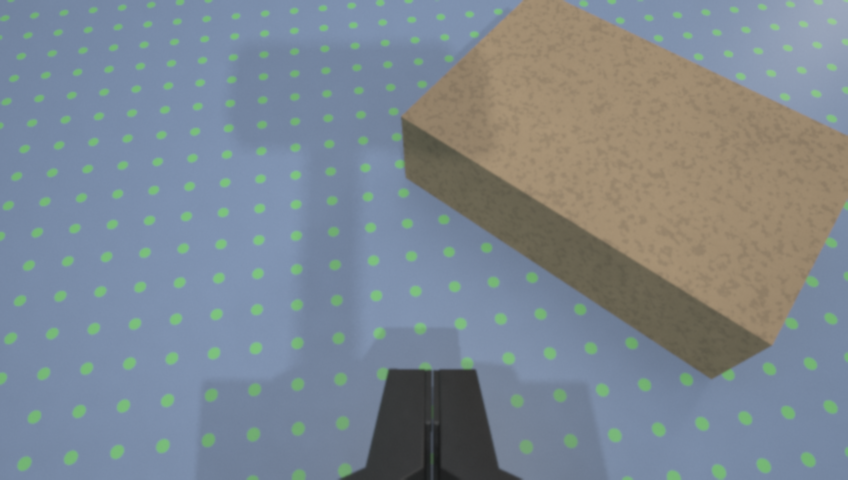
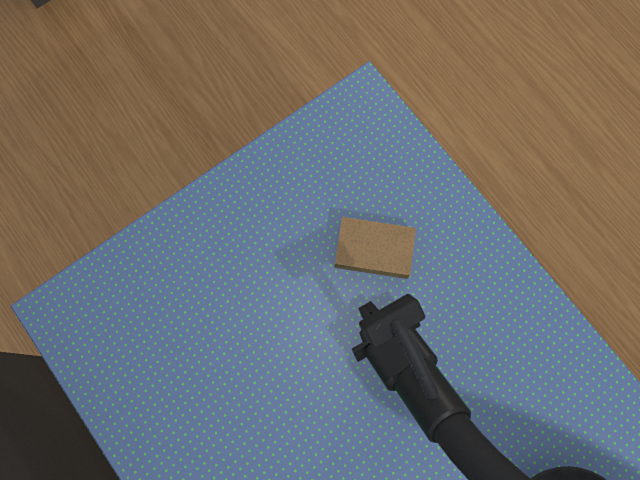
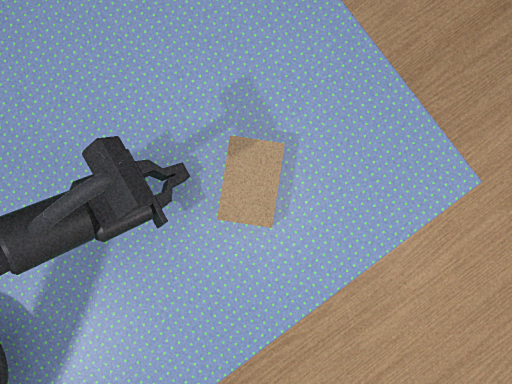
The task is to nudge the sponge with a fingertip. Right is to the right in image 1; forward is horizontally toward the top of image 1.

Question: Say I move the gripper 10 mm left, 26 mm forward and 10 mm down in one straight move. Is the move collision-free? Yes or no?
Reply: No

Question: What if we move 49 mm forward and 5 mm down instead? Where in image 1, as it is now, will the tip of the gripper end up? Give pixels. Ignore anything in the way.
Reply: [430, 217]

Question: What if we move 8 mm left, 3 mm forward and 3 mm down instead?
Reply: [394, 389]
